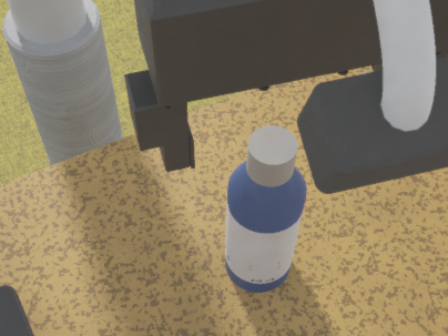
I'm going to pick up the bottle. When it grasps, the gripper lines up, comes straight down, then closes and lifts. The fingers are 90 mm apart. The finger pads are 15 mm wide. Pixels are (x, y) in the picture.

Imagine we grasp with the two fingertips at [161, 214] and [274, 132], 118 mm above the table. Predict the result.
A finger catches its edge, and pushes it aside.
